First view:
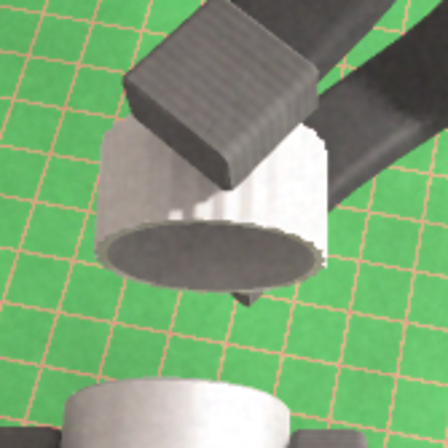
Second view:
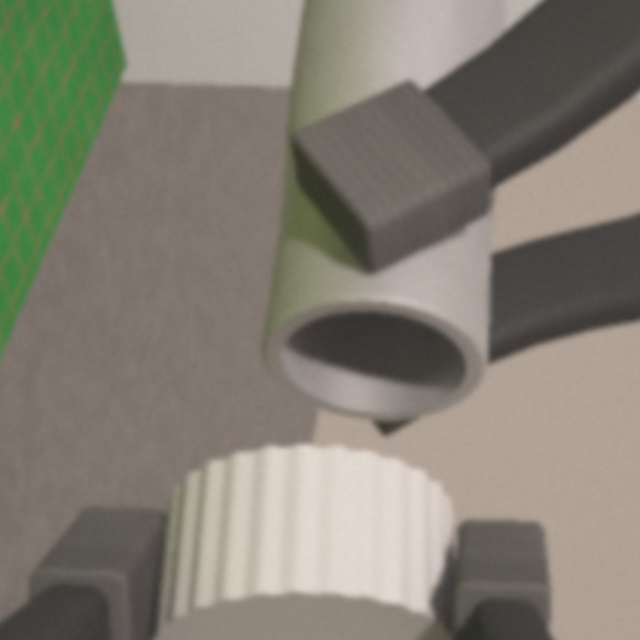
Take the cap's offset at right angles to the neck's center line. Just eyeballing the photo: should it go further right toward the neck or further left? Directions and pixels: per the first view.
It should go further left.
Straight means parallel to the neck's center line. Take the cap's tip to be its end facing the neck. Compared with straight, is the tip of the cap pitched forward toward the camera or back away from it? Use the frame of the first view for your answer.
The tip is pitched back away from the camera.
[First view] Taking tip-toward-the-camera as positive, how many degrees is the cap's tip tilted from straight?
-4 degrees
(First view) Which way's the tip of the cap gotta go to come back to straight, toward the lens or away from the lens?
Toward
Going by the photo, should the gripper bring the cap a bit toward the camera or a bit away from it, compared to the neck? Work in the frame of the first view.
A bit toward the camera, 5.3 mm.
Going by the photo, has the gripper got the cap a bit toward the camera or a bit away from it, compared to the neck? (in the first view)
A bit away from the camera, 5.3 mm.
